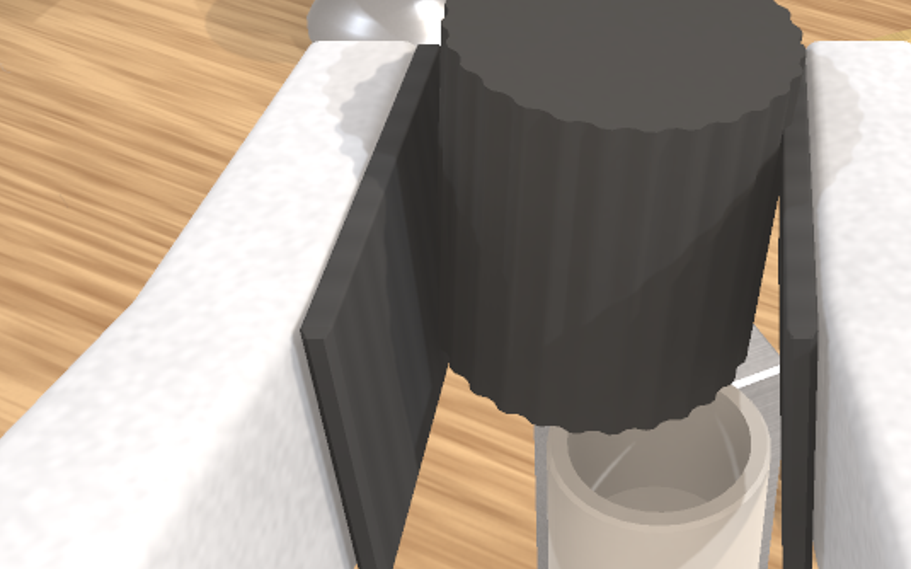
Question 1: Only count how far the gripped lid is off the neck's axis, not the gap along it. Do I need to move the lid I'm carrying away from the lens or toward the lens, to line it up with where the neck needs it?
I need to move it toward the lens.
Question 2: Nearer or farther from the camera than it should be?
farther
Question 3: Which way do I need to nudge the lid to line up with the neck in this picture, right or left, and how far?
Right, 4.7 mm
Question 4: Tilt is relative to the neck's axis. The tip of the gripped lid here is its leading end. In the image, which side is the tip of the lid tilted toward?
Left
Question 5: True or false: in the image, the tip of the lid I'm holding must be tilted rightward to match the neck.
True
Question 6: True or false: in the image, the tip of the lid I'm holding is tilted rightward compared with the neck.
False
